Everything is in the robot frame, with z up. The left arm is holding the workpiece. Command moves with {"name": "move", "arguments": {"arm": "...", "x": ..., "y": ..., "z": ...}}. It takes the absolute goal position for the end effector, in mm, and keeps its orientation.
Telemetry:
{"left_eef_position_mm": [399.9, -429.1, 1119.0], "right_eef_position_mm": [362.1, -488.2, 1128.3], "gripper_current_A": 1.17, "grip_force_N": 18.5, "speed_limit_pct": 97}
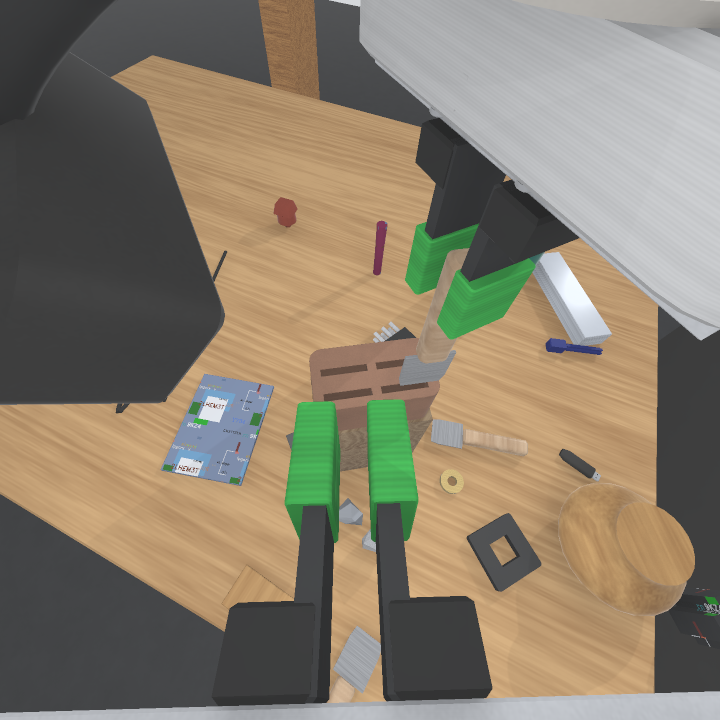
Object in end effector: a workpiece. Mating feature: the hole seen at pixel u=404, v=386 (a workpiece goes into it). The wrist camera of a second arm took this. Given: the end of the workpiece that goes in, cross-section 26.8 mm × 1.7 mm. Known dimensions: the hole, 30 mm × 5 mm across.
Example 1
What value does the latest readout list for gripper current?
1.17 A
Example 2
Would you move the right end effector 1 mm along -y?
{"name": "move", "arguments": {"arm": "right", "x": 362.1, "y": -489.2, "z": 1128.3}}
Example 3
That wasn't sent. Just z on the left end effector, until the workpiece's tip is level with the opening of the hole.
{"name": "move", "arguments": {"arm": "left", "x": 399.9, "y": -429.1, "z": 1106.4}}
